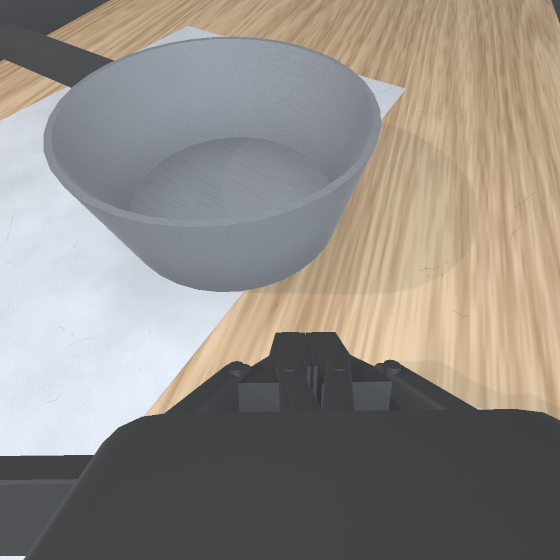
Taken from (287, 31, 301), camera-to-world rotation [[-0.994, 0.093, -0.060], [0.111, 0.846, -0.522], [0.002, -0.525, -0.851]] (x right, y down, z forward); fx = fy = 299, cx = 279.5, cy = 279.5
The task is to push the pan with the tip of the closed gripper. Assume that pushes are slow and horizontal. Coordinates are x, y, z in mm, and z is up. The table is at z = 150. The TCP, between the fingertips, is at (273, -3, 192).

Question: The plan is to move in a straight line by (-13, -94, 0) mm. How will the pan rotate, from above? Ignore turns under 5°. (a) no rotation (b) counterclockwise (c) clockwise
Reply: b
